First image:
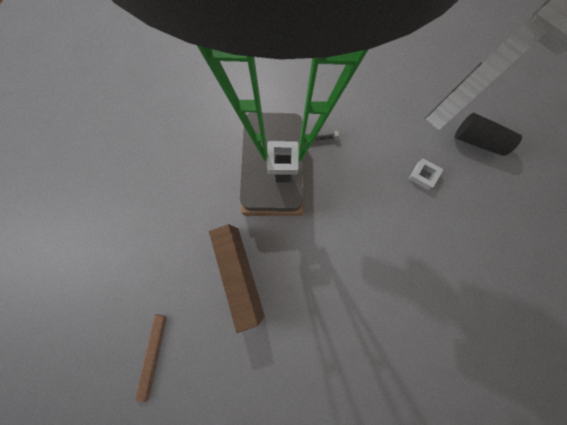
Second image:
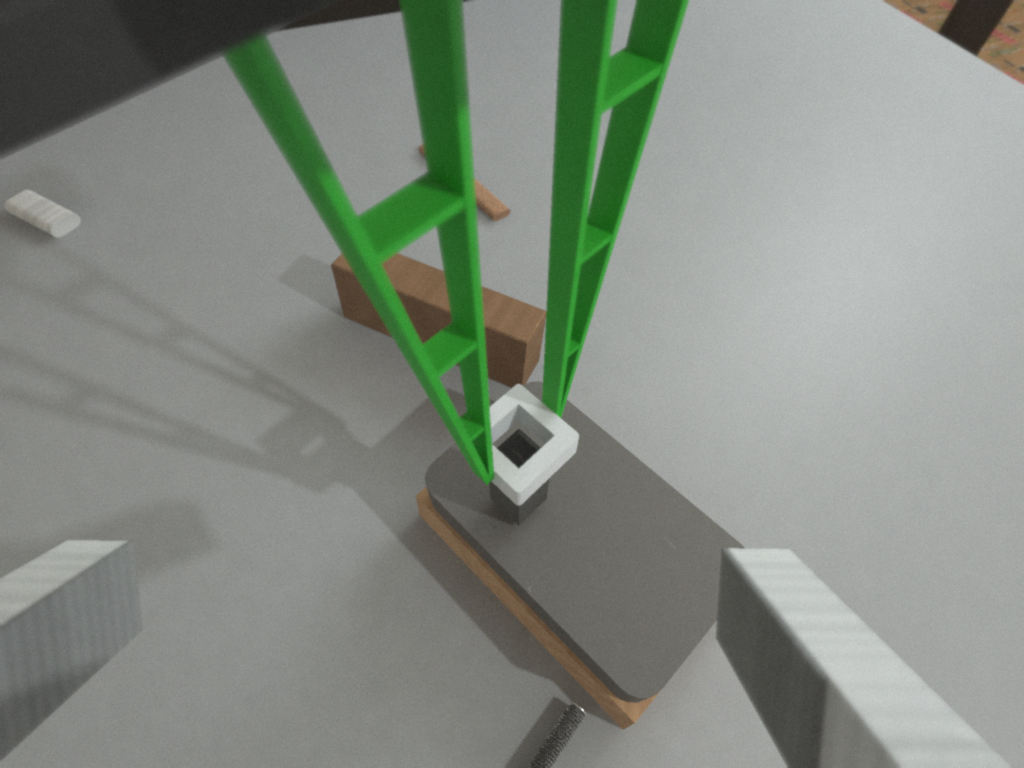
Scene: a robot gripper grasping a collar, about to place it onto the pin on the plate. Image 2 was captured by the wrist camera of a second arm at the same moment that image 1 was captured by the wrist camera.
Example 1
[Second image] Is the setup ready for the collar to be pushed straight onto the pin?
Yes. It's lined up and straight, so slide it straight on.
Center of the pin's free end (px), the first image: [282, 161]
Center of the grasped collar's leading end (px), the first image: [282, 160]
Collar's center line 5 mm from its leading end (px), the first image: [282, 157]
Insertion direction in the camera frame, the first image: [-0.02, 0.21, 0.98]
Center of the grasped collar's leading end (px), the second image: [518, 451]
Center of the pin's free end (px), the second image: [519, 454]
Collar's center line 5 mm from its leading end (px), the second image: [518, 442]
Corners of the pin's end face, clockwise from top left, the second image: [496, 454], [519, 434], [541, 454], [519, 474]
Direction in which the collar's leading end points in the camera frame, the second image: [0.00, 0.52, 0.85]
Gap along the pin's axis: 2 mm
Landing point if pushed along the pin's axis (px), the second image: [518, 453]
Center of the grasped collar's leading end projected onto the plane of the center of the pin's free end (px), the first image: [282, 161]
